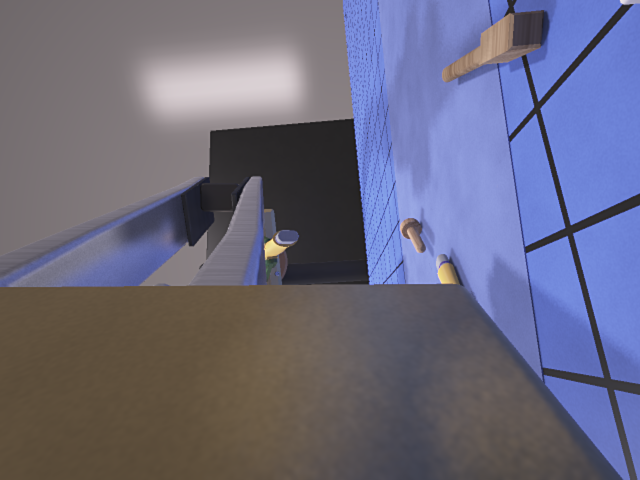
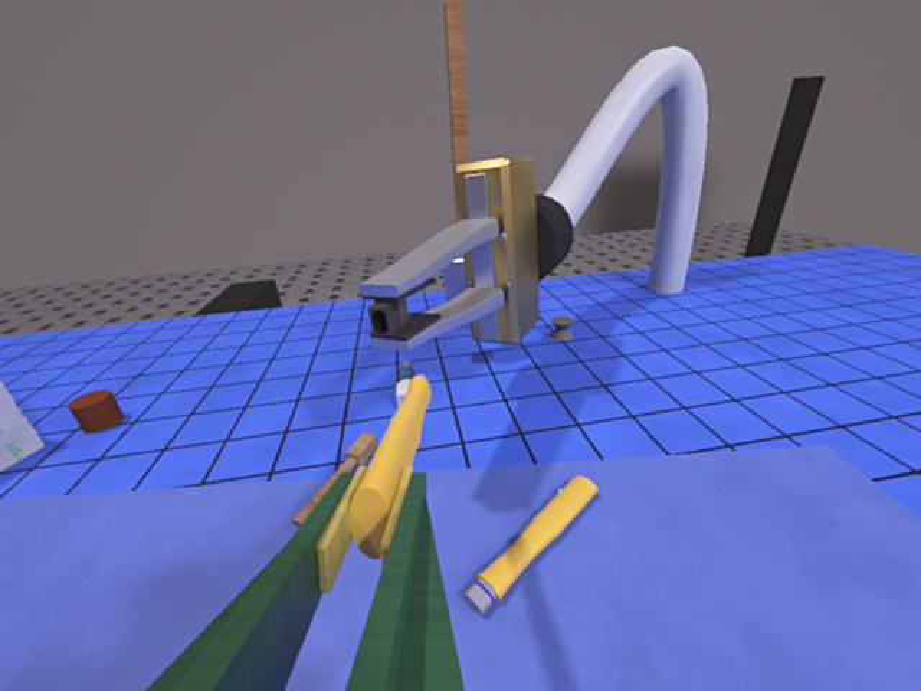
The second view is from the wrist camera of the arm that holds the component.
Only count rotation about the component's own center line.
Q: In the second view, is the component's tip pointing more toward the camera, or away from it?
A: Away
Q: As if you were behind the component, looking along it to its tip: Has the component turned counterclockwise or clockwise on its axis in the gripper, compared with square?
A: Counterclockwise
